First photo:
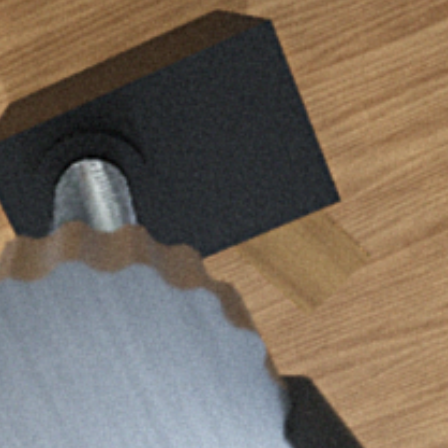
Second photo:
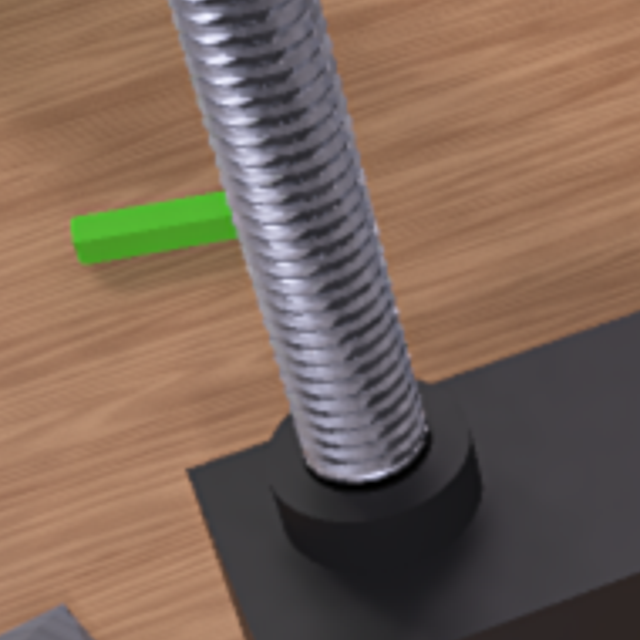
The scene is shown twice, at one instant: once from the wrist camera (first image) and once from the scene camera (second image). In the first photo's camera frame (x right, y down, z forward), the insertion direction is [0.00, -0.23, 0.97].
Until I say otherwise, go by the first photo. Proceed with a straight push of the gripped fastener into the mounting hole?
Yes. It's lined up and straight, so push it straight in.
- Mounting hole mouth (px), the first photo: [92, 192]
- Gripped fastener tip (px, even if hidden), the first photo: [92, 194]
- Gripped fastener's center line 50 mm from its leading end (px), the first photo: [93, 256]
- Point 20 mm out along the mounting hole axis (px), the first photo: [92, 213]
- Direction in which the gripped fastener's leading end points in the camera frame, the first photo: [0.00, -0.23, 0.97]
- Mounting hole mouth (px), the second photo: [367, 446]
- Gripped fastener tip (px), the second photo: [365, 440]
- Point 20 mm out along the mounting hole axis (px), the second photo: [342, 354]
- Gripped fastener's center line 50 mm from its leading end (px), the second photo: [298, 197]
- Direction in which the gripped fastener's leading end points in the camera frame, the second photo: [0.06, 0.68, 0.73]
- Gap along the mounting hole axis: 1 mm
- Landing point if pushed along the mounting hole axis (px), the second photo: [367, 446]
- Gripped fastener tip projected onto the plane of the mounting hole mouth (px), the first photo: [92, 192]
